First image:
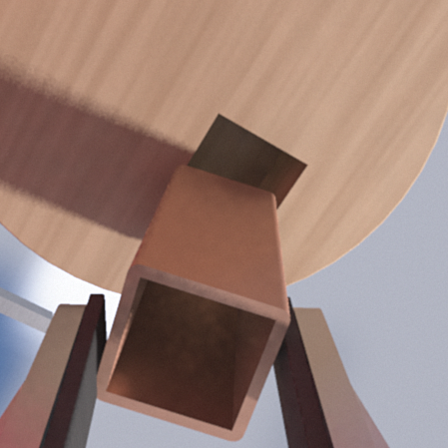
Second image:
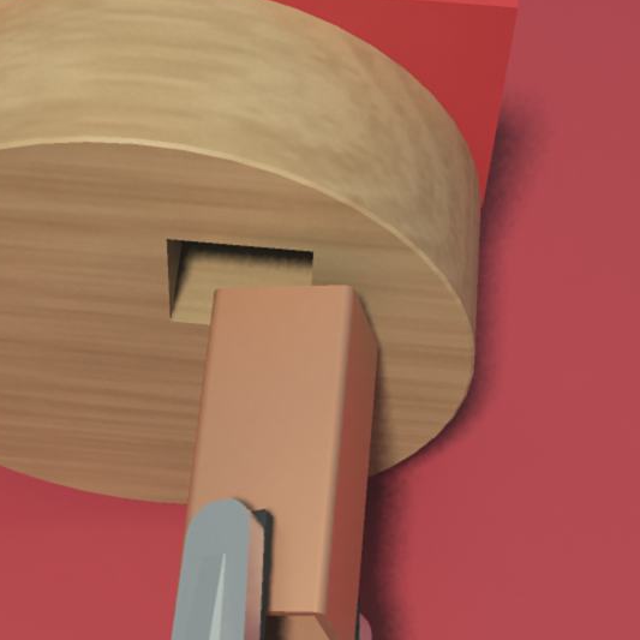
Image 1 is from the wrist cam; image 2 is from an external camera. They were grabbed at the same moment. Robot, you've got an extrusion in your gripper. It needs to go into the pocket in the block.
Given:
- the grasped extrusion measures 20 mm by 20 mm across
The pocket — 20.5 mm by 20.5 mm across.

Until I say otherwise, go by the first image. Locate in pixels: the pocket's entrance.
(236, 182)
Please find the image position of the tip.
(211, 225)
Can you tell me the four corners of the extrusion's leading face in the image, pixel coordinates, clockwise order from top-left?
(177, 162), (277, 194), (244, 284), (149, 254)
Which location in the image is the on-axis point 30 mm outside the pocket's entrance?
(251, 250)
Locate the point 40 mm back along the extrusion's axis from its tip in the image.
(192, 329)
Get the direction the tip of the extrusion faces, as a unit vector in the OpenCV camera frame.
[0.09, -0.31, 0.95]
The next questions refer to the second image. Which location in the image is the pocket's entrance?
(239, 287)
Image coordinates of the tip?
(297, 320)
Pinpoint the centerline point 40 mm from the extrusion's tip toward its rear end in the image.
(270, 589)
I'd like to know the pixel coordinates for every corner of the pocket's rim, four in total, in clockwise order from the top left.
(166, 238), (313, 251), (308, 333), (170, 321)
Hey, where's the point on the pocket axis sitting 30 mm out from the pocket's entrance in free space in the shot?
(216, 470)
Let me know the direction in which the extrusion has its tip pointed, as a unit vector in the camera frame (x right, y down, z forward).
[0.10, -0.88, 0.47]
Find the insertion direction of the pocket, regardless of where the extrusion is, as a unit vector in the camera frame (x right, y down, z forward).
[0.09, -0.82, 0.57]
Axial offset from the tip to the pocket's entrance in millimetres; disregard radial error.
4 mm
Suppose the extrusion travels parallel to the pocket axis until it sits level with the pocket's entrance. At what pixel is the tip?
(300, 295)
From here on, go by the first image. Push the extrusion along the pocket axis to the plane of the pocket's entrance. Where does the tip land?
(210, 216)
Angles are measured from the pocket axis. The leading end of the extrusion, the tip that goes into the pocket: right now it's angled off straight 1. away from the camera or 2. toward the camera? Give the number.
1
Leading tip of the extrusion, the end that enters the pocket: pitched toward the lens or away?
Away
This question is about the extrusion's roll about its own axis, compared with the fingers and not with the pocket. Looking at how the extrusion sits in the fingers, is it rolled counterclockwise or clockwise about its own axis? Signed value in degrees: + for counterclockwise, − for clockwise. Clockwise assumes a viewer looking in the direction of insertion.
-16
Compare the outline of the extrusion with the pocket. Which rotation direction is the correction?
Clockwise
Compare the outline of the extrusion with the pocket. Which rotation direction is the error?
Counterclockwise
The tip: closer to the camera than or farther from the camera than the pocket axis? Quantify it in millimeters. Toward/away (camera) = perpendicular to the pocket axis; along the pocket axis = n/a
farther, 6 mm
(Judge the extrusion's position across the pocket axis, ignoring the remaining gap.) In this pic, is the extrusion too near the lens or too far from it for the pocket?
Too far
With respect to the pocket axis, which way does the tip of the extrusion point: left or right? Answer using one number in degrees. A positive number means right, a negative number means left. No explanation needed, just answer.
5
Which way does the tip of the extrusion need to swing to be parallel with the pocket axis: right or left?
left
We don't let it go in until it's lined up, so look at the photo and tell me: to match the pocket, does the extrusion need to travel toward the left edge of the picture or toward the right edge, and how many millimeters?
Toward the right edge, 6 mm
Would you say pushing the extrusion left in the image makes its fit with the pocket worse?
Yes
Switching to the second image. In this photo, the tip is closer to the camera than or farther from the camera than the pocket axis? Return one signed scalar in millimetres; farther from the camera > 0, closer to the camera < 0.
0
